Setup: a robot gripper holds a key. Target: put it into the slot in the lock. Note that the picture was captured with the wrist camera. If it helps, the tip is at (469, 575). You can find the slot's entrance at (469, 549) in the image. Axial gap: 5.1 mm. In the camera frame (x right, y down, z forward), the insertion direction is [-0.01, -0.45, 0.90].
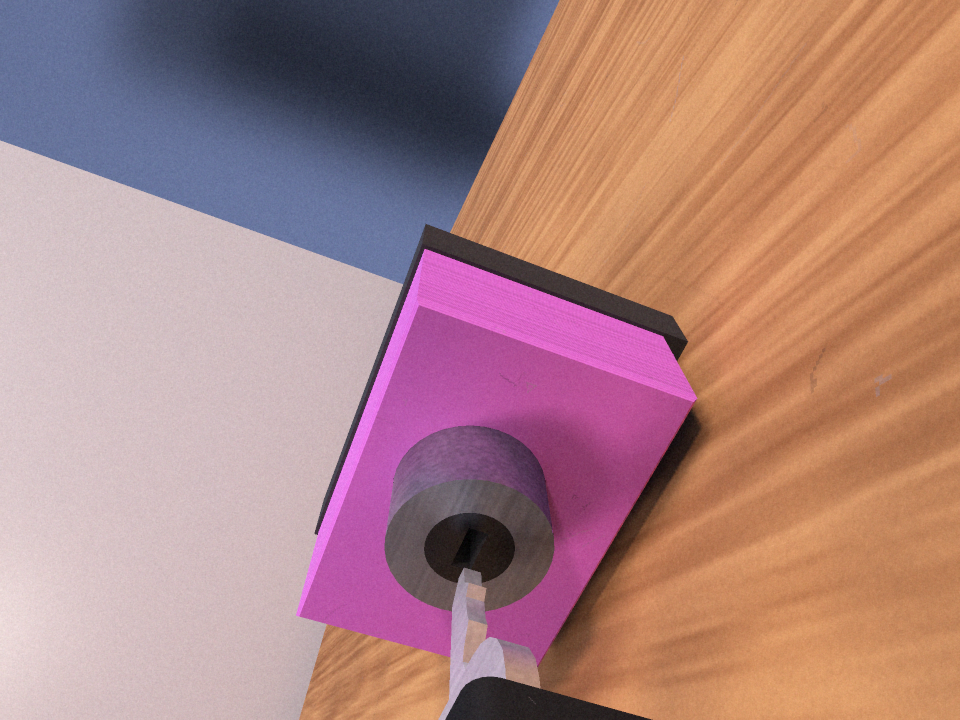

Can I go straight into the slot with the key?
Yes. It's lined up and straight, so guide it straight in.
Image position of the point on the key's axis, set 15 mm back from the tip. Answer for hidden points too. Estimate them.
(469, 668)
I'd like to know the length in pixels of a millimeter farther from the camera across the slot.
5.8
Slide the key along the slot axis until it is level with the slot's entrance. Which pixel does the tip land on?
(469, 549)
